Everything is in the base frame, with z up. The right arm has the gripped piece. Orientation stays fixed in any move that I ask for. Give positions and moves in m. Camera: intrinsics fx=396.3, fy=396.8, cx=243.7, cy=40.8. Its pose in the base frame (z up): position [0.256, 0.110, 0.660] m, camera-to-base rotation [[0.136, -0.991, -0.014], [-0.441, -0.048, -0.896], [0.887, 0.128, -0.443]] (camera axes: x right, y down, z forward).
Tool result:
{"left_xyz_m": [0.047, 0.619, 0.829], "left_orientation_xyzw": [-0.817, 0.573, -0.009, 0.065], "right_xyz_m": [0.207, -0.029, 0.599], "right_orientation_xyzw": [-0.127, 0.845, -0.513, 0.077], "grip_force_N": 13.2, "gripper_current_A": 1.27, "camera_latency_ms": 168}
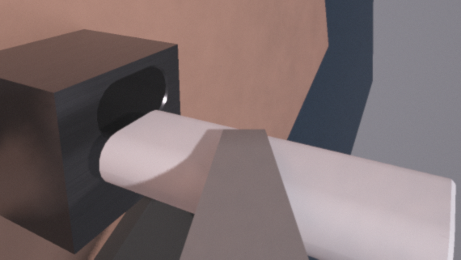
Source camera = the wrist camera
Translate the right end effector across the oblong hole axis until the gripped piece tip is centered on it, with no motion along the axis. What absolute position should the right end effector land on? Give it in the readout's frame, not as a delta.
[0.221, -0.044, 0.599]
